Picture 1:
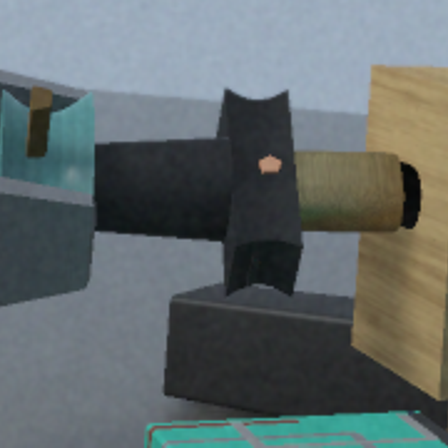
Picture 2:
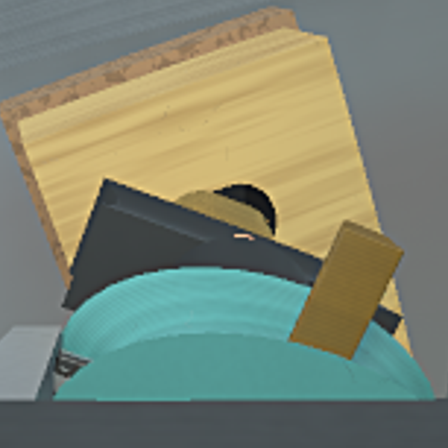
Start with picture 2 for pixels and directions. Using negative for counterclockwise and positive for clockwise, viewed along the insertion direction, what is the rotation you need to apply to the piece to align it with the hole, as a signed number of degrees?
-39°

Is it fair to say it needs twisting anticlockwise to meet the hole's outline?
Yes

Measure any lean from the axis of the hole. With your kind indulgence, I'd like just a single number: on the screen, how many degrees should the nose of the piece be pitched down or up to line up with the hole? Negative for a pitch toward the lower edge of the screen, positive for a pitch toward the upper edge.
-3°

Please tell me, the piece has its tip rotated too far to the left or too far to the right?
Too far to the right.

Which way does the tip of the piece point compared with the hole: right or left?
Right

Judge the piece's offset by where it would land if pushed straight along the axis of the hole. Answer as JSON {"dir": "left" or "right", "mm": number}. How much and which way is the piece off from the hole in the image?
{"dir": "left", "mm": 1}

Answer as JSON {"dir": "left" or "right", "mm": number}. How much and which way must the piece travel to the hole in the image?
{"dir": "right", "mm": 1}

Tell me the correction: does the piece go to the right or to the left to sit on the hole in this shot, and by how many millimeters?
To the right, 1 millimeter

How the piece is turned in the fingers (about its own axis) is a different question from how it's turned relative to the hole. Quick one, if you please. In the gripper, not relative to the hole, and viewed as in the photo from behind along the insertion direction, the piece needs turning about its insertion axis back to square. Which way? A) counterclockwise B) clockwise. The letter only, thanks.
A

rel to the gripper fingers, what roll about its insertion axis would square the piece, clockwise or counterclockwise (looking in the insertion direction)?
counterclockwise

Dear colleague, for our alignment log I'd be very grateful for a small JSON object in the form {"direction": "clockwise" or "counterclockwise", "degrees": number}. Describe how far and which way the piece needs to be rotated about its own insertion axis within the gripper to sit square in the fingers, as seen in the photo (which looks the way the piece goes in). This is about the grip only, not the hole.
{"direction": "counterclockwise", "degrees": 21}
